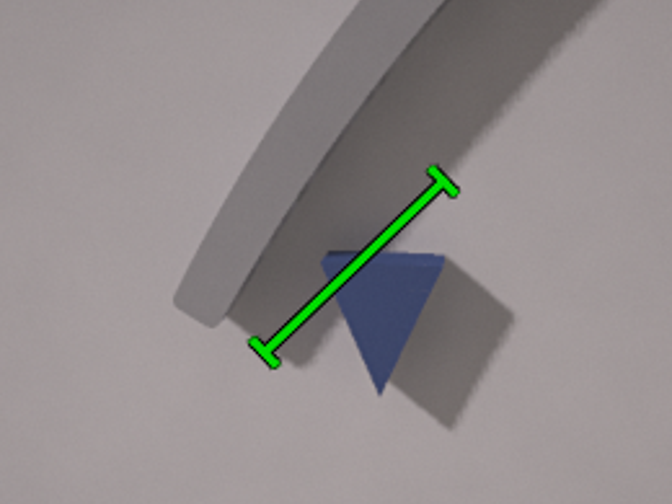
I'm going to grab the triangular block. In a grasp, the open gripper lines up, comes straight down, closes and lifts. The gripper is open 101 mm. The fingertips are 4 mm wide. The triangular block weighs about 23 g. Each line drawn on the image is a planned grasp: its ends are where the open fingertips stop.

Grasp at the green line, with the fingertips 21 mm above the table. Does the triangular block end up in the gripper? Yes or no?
No
